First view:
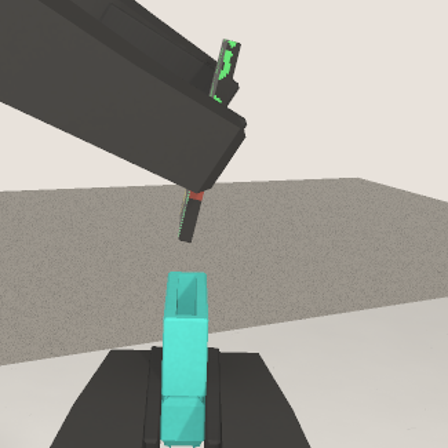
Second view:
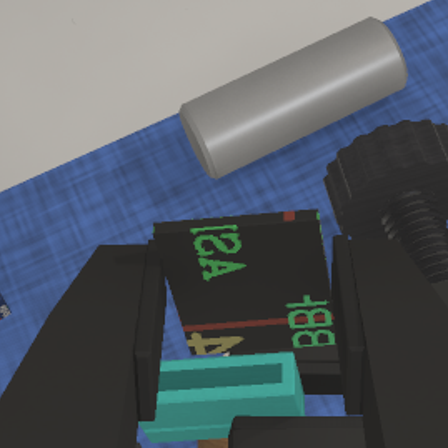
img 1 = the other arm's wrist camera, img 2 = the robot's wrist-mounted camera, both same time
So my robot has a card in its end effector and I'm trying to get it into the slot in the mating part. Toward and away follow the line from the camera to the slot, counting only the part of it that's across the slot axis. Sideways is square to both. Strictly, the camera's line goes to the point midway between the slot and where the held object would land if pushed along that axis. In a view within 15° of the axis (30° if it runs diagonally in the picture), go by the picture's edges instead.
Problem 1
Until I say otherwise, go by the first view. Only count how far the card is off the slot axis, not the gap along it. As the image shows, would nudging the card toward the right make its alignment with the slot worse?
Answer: No
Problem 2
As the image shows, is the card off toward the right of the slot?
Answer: No
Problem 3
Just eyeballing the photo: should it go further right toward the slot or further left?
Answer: It should go further right.
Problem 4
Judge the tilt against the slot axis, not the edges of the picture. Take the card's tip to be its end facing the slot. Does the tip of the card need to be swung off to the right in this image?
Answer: Yes.
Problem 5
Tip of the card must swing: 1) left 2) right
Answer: 2
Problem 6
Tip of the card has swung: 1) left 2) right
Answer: 1
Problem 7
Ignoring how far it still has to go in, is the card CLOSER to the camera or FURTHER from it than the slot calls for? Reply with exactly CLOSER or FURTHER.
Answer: CLOSER
